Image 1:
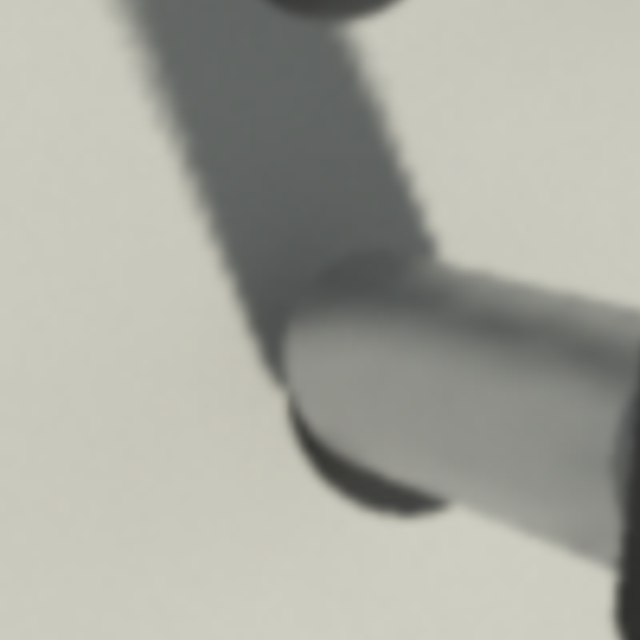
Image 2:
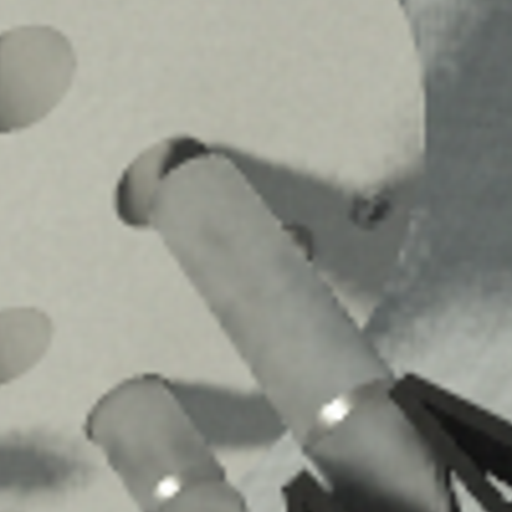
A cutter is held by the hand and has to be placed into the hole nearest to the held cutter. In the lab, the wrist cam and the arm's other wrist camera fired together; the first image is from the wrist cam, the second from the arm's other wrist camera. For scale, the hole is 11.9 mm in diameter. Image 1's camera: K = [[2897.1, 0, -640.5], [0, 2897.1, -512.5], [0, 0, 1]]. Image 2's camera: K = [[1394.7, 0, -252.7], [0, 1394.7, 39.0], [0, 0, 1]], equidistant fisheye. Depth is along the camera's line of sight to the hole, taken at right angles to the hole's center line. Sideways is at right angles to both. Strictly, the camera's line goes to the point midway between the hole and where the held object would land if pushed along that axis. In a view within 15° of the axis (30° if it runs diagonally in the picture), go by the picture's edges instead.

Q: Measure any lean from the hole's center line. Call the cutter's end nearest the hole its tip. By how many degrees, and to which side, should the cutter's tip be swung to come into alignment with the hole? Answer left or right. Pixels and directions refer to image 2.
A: 3 degrees, left
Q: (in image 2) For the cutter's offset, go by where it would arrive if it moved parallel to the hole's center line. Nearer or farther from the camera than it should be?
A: farther
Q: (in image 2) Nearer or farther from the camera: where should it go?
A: nearer
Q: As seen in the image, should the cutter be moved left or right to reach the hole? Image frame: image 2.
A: Left
